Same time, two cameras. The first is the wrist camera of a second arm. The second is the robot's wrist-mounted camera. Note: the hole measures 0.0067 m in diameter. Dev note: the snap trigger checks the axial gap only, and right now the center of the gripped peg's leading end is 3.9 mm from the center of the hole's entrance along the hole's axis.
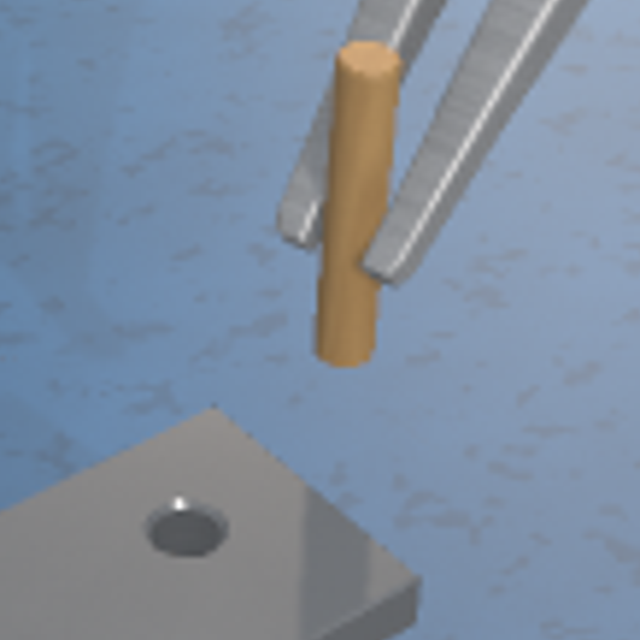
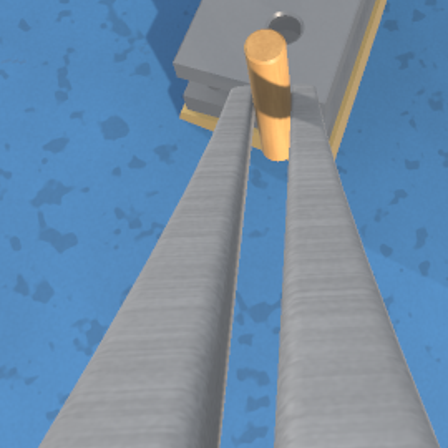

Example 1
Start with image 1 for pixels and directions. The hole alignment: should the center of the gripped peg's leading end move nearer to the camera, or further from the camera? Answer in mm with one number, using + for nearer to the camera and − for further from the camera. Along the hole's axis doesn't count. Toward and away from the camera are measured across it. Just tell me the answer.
23.2
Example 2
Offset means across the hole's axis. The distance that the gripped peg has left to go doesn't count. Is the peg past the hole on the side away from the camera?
Yes
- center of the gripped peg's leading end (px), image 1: (343,351)
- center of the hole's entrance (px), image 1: (186,529)
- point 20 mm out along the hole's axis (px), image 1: (194,367)
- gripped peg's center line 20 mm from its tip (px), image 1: (357,191)
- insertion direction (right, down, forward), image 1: [-0.17, 0.77, 0.62]
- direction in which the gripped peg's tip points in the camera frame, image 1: [-0.17, 0.77, 0.62]
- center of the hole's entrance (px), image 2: (284,27)
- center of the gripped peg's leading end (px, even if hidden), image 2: (278,146)
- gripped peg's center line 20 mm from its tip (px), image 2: (271,94)
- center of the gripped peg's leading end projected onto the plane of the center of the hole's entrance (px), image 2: (279,154)
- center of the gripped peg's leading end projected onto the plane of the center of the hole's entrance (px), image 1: (340,380)
